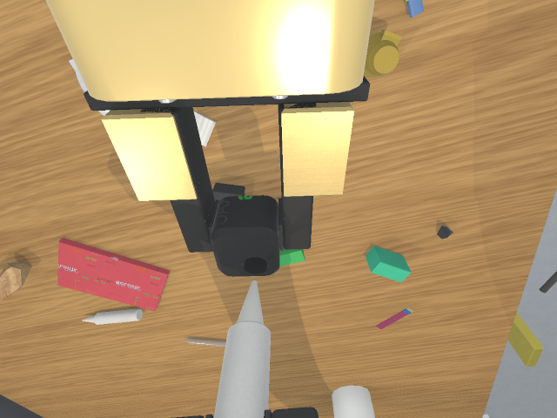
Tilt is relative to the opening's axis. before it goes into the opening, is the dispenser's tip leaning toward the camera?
no

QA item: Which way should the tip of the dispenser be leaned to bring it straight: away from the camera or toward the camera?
The tip should be leaned 3° toward the camera.

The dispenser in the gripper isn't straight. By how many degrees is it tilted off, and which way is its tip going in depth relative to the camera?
3°, tip away from the camera
